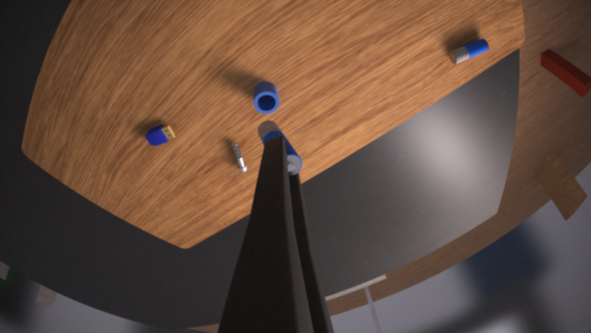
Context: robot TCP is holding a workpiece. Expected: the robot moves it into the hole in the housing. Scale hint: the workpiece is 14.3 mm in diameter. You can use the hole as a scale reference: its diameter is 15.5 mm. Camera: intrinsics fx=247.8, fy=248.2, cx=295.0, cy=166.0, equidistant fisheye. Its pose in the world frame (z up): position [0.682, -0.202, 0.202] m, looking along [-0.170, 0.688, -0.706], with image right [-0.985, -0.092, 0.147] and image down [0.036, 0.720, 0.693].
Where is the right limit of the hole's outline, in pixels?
(275, 102)
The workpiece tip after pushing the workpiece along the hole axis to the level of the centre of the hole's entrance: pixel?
(264, 99)
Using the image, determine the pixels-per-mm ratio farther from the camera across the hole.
1.0
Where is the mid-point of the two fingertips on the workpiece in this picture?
(282, 155)
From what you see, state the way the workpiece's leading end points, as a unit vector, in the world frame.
[0.16, 0.23, -0.96]
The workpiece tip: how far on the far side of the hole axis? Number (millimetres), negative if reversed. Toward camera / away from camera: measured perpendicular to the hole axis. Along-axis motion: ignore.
-3
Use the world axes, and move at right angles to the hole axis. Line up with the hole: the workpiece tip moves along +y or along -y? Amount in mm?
+y, 3 mm
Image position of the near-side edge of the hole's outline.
(265, 94)
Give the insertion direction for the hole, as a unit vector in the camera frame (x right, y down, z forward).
[-0.15, -0.69, 0.71]
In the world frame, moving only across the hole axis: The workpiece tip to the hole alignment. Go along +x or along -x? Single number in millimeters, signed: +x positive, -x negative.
-2
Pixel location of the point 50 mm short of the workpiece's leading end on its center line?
(289, 166)
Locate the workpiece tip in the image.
(267, 129)
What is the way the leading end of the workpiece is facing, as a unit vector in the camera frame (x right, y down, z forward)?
[-0.32, -0.50, 0.81]
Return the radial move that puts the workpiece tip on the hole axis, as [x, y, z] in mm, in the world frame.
[-1.6, 3.3, 0.0]
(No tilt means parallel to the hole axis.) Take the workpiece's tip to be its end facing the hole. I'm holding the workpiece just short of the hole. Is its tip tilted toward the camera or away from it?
Away from the camera.
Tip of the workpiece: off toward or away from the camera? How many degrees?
Away, 12°
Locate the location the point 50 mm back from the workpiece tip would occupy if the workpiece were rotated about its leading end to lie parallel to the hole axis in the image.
(273, 184)
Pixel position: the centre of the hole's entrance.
(266, 103)
